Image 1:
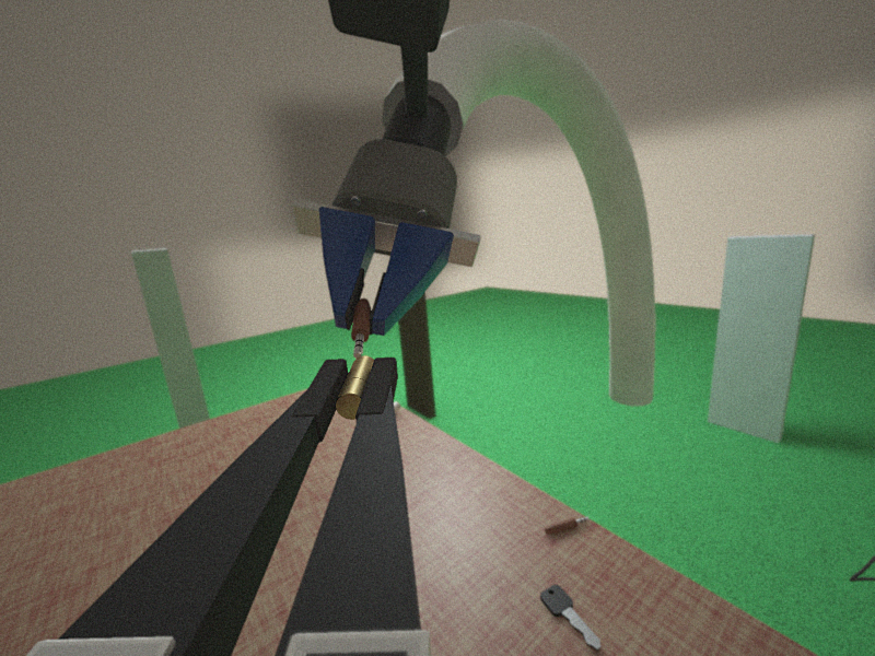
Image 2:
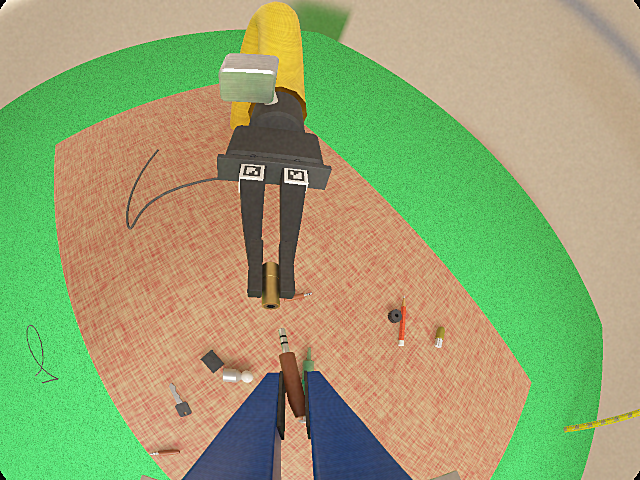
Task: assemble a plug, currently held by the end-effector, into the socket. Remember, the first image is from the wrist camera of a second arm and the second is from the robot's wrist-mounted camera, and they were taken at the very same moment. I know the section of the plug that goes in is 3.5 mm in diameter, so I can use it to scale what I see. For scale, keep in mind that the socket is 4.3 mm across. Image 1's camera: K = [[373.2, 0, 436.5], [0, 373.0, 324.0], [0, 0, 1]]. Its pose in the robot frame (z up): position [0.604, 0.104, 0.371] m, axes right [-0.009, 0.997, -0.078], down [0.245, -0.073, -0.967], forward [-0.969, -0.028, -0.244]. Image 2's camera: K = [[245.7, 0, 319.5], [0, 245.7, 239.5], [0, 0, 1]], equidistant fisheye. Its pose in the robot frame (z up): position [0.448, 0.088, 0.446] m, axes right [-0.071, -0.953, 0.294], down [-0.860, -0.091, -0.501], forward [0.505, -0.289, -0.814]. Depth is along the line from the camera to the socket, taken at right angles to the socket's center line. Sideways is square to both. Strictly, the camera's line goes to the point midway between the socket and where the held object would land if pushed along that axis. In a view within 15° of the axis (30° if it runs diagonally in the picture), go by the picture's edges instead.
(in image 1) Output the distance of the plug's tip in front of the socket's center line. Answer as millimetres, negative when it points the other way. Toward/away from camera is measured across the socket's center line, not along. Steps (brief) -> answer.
Image 1: leading end at (357, 356), socket at (365, 367)
Image 2: leading end at (281, 328), socket at (270, 306)
Let g be the gap along the axis, d the offset away from image 1's camera, and s the offset to the right in image 1
s ≈ -4.1 mm
In image 1 it looks 3.2 mm out along the axis: 0.5 g - 0.86 d - 0.03 s = 3.2
In image 2 it looks 11.2 mm out along the axis: 0.92 g + 0.36 d + 0.14 s = 11.2
Solving: g = 11.6 mm, d = 3.1 mm
So: -3.1
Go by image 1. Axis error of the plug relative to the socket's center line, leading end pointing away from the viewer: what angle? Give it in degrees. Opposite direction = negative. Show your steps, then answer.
Leading end at (357, 356)
30 mm back along its center line: (362, 316)
If it were straight, that would be at (370, 326)
The difference has a component of 6.6 px toward the viewer
At about 2.03 px/mm, that's 6.6 / 2.03 = 3.3 mm
Its rear end leans asin(3.3 / 30) = 6° that way, so its leading end points away from the viewer
So: 6
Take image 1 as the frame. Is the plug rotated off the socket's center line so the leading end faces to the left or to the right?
right
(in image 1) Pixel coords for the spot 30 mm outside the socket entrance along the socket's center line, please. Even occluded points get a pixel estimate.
(377, 333)
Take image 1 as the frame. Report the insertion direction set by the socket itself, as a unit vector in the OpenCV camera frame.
[0.00, 0.37, -0.93]
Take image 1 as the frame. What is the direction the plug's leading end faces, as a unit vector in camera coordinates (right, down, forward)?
[0.11, 0.52, -0.85]
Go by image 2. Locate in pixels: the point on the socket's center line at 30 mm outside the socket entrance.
(272, 365)
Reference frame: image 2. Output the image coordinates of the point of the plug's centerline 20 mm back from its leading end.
(289, 366)
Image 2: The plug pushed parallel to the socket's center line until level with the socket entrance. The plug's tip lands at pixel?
(280, 307)
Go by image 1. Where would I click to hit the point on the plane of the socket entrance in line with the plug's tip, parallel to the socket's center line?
(351, 370)
